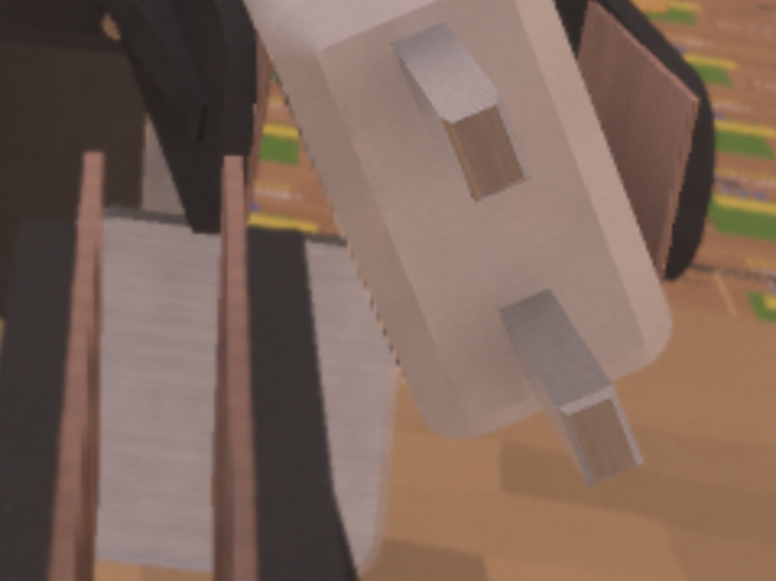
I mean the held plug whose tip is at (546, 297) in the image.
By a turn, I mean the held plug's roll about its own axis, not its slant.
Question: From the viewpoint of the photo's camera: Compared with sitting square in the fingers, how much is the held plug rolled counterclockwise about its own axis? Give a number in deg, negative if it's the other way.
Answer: 30
